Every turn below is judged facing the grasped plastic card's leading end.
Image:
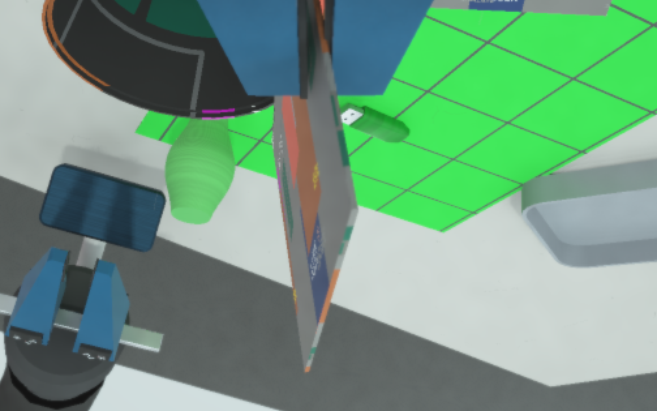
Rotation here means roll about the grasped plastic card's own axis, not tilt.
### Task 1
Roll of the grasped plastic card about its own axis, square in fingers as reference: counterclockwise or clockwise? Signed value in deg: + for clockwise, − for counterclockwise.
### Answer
+8
